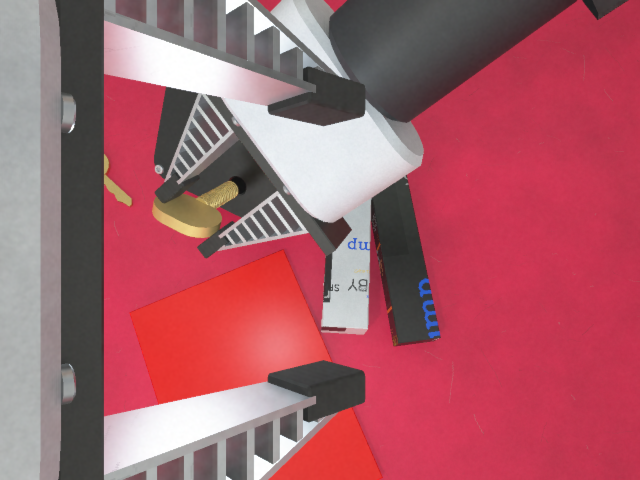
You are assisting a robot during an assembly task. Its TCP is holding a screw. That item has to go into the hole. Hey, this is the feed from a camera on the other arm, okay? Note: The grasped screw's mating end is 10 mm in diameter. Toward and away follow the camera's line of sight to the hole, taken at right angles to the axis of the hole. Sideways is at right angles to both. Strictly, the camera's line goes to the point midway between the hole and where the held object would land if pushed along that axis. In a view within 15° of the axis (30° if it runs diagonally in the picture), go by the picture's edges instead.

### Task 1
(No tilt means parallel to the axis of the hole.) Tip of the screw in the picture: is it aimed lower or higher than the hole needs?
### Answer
lower

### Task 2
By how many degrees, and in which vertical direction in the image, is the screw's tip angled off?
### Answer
2° down

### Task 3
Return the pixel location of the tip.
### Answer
[231, 189]

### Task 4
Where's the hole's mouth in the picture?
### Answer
[237, 186]

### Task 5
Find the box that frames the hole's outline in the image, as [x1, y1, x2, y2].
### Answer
[229, 177, 245, 194]

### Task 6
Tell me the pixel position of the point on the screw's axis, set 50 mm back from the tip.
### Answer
[177, 220]

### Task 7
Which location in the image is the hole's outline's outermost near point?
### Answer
[243, 182]

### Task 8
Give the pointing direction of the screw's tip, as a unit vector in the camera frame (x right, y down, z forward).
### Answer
[0.35, -0.38, 0.86]

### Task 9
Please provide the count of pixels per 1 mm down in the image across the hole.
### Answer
1.8

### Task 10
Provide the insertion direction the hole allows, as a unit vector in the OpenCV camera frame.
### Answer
[0.32, -0.40, 0.86]

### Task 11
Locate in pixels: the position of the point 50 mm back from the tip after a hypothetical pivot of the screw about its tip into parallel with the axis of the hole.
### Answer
[180, 222]

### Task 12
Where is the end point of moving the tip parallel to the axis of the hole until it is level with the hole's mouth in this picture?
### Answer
[238, 184]

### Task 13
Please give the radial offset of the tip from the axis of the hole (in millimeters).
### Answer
1.3 mm
